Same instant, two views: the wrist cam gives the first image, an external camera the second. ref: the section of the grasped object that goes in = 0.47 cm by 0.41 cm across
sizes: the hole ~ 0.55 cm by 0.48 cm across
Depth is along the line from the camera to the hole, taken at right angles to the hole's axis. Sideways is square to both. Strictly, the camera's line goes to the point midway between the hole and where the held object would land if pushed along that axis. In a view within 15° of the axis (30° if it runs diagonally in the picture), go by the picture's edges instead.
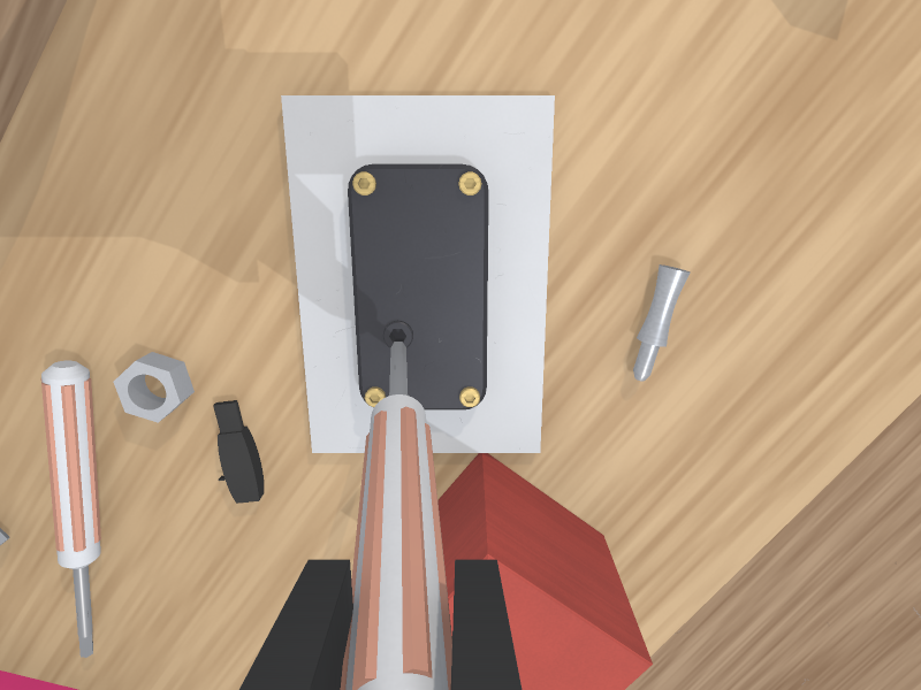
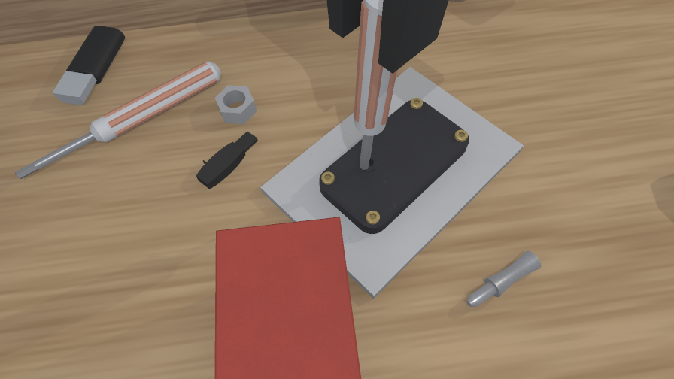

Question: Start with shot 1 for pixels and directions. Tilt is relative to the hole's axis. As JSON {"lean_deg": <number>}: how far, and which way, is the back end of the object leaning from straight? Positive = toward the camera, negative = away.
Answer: {"lean_deg": -2}

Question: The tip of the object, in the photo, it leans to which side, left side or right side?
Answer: left

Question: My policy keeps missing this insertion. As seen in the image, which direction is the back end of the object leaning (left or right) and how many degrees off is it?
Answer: Right, 8 degrees

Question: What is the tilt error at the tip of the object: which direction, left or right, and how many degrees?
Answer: Left, 8°

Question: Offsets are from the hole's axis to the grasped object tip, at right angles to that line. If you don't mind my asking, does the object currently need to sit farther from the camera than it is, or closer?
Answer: closer

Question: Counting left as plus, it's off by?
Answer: -1 mm

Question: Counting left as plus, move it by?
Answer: 1 mm
